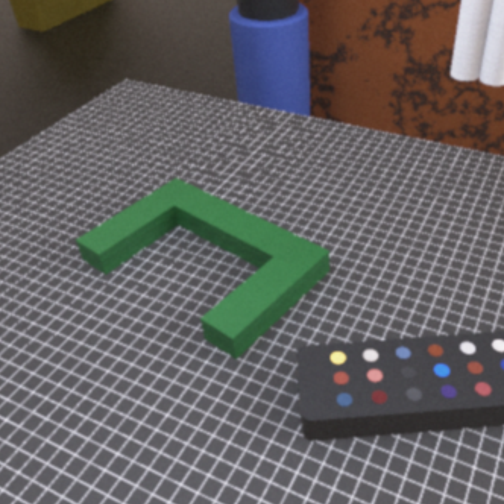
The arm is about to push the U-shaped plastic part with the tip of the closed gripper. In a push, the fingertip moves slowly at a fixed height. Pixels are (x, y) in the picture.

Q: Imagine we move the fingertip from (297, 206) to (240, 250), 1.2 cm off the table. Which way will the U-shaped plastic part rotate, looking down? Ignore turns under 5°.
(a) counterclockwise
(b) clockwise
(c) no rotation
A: b

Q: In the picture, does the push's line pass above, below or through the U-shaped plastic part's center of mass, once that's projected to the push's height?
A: Below it

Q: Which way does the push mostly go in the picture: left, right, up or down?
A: left
